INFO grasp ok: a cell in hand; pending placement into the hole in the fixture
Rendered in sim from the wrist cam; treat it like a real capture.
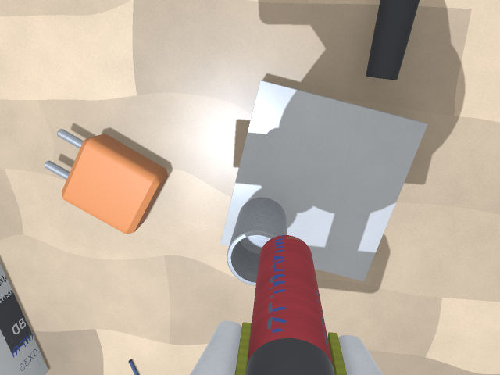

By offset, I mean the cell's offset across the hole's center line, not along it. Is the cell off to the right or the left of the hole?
It's off to the right.
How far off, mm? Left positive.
-10.2 mm
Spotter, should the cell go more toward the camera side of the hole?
No
